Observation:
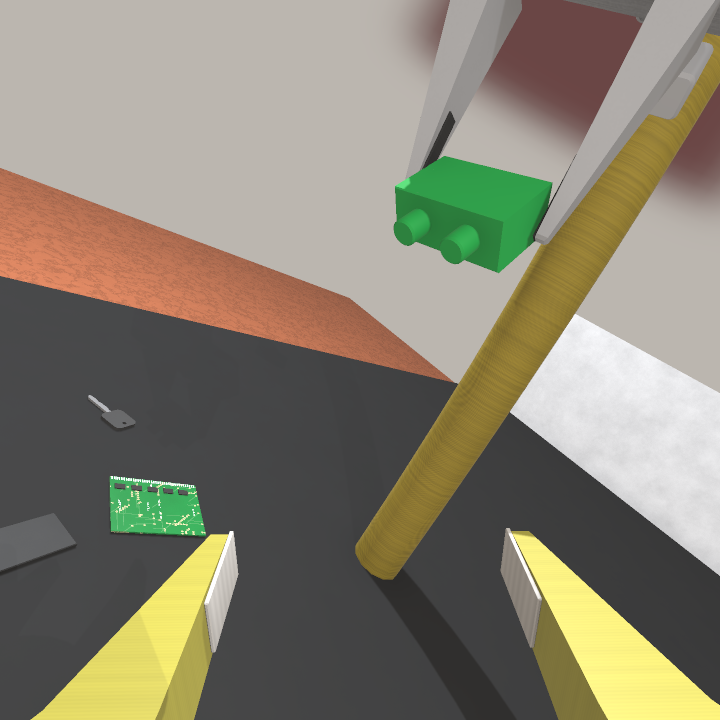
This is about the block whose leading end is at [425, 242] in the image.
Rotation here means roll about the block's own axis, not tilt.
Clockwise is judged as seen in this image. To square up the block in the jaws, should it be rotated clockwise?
yes
